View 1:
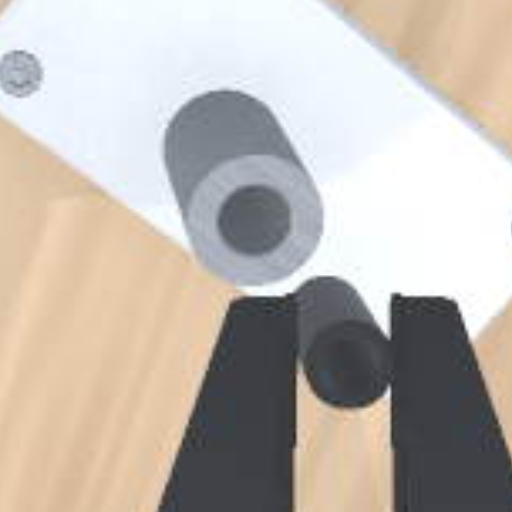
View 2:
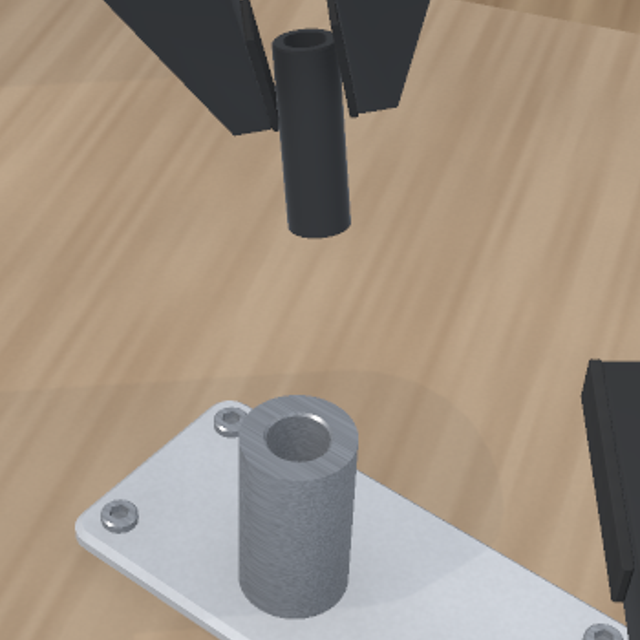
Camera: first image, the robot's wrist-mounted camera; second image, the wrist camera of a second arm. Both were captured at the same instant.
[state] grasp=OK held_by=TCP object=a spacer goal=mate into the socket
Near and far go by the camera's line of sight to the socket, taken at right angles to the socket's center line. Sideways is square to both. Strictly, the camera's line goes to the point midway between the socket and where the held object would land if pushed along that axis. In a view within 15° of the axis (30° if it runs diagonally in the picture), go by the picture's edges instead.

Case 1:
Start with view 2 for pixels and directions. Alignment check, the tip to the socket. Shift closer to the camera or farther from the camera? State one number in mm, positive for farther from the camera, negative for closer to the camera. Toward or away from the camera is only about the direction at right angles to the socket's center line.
-2

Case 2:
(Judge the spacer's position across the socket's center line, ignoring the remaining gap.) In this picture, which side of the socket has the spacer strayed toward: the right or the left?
It has strayed toward the right.

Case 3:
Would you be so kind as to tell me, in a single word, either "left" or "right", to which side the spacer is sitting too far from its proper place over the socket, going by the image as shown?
right

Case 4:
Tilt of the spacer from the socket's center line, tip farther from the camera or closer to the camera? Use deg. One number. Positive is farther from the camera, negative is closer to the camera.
-12

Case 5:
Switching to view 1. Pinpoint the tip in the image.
(325, 314)

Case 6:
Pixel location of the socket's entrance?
(255, 221)

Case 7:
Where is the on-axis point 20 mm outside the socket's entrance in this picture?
(286, 291)

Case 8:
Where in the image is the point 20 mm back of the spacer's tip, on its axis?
(348, 362)

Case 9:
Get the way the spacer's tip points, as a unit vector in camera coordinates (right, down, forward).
[-0.10, -0.20, 0.97]

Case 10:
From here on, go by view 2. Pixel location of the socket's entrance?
(298, 436)

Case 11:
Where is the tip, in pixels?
(319, 224)

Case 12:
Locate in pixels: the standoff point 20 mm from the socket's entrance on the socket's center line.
(302, 314)

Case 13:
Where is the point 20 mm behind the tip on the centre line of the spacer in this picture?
(305, 50)

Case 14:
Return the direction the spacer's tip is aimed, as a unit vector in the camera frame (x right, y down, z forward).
[0.08, 0.84, 0.54]

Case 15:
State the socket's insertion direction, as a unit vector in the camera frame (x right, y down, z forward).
[-0.02, 0.71, 0.70]

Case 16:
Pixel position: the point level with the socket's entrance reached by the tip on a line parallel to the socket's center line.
(310, 424)

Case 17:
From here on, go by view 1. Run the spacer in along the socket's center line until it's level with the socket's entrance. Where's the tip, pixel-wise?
(270, 201)

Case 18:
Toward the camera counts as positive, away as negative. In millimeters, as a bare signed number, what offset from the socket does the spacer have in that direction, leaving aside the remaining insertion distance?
1

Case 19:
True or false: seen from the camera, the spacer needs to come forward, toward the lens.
False
